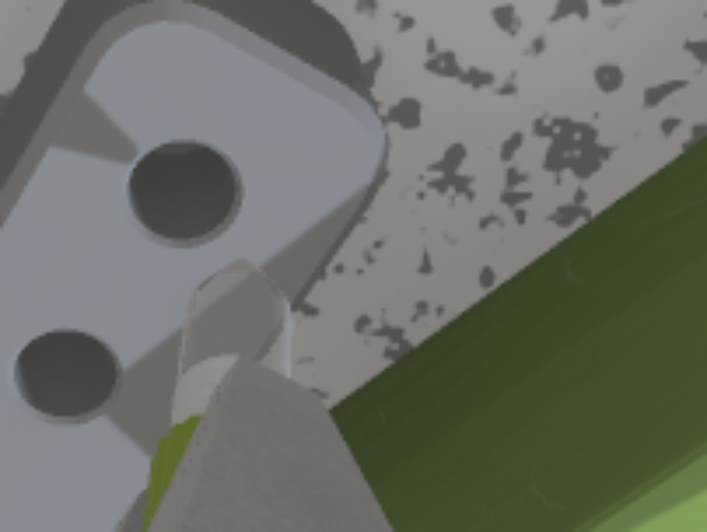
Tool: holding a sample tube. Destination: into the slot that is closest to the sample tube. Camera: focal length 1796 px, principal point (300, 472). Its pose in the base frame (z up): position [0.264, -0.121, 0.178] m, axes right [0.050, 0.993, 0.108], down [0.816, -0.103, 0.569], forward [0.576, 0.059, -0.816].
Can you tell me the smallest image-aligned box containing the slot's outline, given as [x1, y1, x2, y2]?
[128, 144, 235, 242]

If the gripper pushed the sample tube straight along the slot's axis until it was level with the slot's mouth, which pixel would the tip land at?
(234, 223)

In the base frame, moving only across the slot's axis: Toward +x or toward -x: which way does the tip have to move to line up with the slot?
-x

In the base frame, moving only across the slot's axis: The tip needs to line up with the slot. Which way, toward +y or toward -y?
-y

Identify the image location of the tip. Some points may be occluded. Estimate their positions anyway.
(242, 269)

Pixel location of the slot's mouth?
(182, 194)

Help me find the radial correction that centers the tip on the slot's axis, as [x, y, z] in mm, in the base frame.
[-3.3, -4.3, 0.0]

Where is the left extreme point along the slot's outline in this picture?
(128, 201)

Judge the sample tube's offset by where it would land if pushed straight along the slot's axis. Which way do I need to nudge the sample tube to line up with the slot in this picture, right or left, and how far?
Left, 4 mm

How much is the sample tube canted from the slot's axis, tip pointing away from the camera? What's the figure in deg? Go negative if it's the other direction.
-1

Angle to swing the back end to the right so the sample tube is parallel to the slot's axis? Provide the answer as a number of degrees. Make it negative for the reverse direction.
7

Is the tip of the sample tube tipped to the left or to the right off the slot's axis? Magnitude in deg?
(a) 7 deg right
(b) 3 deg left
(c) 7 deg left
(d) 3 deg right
a

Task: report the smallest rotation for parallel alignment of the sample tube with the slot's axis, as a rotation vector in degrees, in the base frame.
[-7, -1, 0]

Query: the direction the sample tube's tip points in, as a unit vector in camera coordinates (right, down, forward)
[0.01, -0.59, 0.81]

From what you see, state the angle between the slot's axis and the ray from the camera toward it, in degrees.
26 deg

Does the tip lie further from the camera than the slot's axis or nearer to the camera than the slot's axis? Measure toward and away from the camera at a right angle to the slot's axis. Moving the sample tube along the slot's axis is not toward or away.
further

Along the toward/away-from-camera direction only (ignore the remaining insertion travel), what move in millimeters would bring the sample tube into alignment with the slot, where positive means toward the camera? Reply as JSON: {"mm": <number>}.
{"mm": 3}

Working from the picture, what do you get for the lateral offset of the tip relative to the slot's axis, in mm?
5 mm
